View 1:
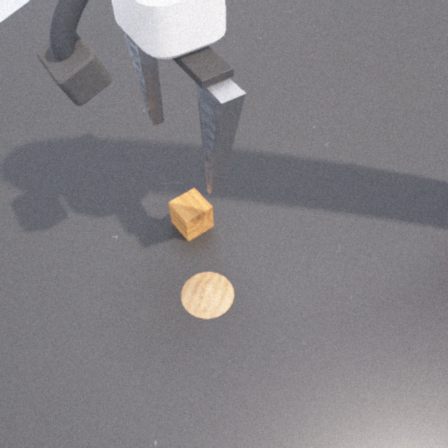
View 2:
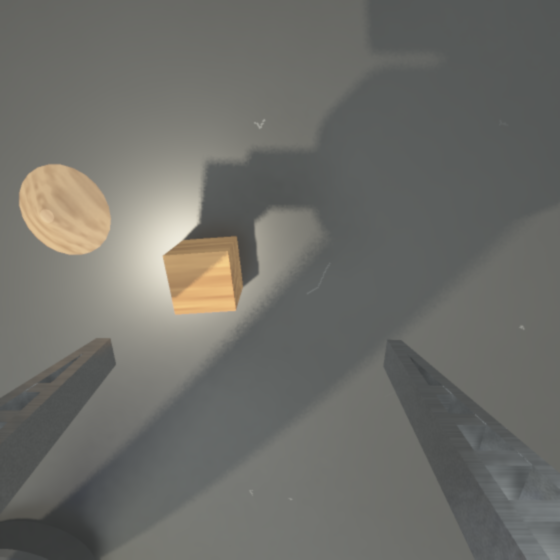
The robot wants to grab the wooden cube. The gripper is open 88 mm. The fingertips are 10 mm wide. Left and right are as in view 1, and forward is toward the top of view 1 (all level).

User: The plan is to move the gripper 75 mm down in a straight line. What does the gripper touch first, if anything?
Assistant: The table
